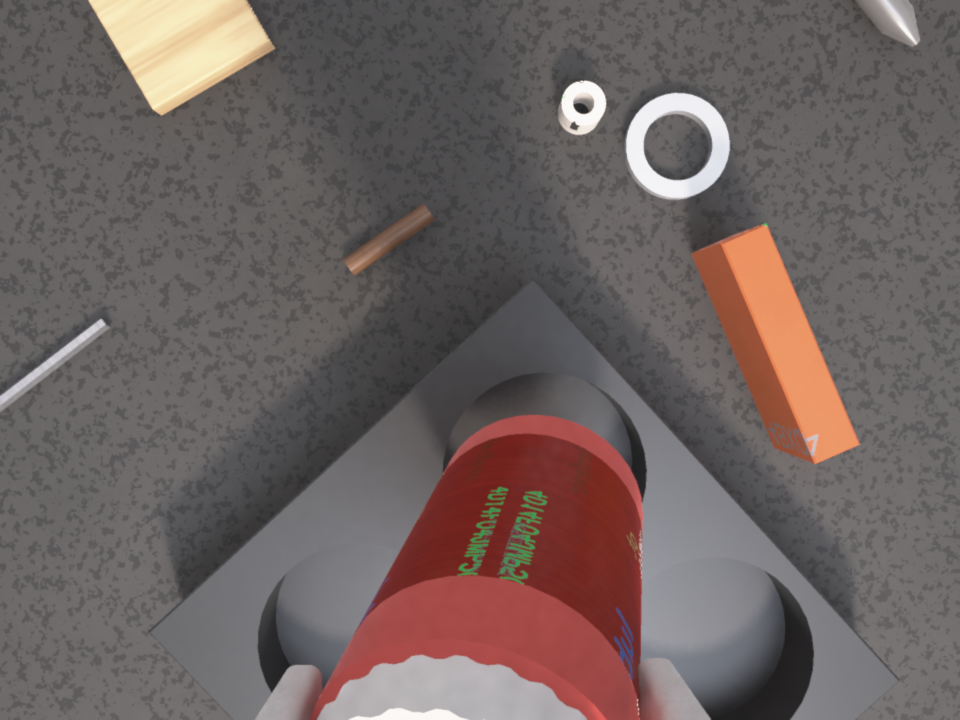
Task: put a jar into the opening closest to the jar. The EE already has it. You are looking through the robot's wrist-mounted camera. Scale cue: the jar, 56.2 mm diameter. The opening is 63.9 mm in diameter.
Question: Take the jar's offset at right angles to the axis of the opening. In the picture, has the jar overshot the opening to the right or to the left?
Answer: It has overshot to the left.
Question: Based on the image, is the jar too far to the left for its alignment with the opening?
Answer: Yes
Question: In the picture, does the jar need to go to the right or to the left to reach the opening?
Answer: It needs to go to the right.
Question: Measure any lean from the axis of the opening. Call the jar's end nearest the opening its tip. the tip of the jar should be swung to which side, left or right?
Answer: left
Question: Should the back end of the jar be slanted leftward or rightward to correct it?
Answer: It should be slanted rightward.
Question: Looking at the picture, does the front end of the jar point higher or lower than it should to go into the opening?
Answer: higher
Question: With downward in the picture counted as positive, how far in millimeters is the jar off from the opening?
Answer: +4.2 mm
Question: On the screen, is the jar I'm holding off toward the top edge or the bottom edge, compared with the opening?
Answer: bottom
